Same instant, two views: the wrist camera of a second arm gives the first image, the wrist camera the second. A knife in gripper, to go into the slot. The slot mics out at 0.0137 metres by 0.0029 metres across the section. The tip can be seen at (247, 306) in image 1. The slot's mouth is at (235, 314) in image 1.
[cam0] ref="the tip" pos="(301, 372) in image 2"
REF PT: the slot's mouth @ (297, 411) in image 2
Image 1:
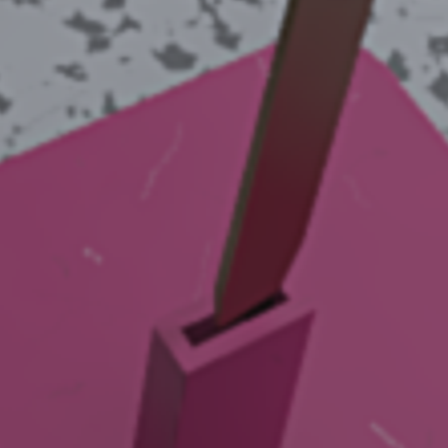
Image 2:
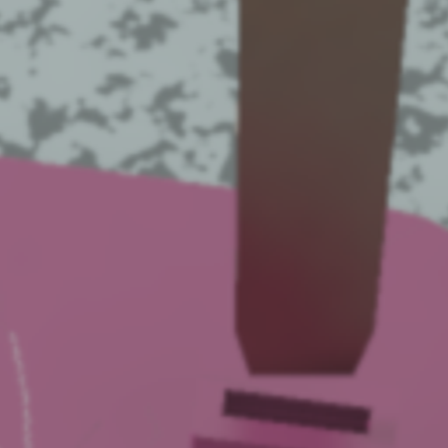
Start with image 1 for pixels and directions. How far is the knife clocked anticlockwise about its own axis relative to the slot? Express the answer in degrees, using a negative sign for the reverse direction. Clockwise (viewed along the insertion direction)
8
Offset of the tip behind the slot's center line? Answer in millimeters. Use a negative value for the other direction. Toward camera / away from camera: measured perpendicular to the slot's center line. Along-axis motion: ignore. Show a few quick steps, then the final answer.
Image 1: tip at (247, 306), slot at (235, 314)
Image 2: tip at (301, 372), slot at (297, 411)
Let g be the gap along the axis, d the offset away from image 1's camera, and s the offset to the right in image 1
s ≈ 1.2 mm
In image 1 it looks 1.2 mm out along the axis: 0.55 g + 0.83 d = 1.2
In image 2 it looks 3.5 mm out along the axis: 0.51 g - 0.63 d + 0.58 s = 3.5
Solving: g = 4.0 mm, d = -1.2 mm
Final answer: -1.2
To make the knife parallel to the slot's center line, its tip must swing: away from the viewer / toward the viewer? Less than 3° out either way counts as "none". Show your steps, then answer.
If it were straight, the knife would be seen about 34° from end-on
It's seen about 35° from end-on
Its tail end leans 35 - 34 = 1° away from the viewer, so its tip points toward the viewer
Final answer: none
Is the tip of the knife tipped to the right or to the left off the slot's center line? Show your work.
Tip at (247, 306)
50 mm back along its center line: (326, 21)
If it were straight, that would be at (307, 28)
The difference has a component of 16.5 px to the right
At about 9.98 px/mm, that's 16.5 / 9.98 = 1.7 mm
Its tail end leans asin(1.7 / 50) = 2° that way, so its tip points to the left
Final answer: left
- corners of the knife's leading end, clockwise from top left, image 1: (214, 323), (275, 283), (280, 288), (219, 328)
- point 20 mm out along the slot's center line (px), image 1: (256, 214)
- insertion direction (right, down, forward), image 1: [-0.10, 0.70, 0.70]
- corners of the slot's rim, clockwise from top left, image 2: (225, 388), (372, 407), (369, 435), (220, 415)
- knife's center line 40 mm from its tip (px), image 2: (317, 95)
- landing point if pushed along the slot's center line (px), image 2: (298, 395)
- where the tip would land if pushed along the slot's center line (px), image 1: (243, 325)
